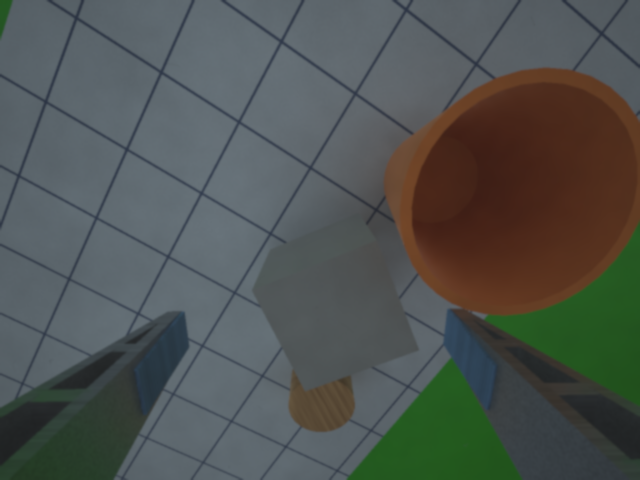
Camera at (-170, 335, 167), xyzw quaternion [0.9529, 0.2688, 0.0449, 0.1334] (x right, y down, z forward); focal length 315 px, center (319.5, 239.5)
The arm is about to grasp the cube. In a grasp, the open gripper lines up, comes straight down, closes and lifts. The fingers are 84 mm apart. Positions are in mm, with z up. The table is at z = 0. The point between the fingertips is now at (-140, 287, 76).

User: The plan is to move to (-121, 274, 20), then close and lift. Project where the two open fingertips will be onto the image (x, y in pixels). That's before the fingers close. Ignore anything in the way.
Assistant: (253, 307) and (415, 305)

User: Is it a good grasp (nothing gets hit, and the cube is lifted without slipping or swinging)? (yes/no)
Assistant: yes

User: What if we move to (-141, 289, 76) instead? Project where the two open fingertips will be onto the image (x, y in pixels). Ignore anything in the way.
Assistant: (187, 324) and (446, 321)

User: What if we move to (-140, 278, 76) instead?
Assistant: (174, 351) and (426, 348)
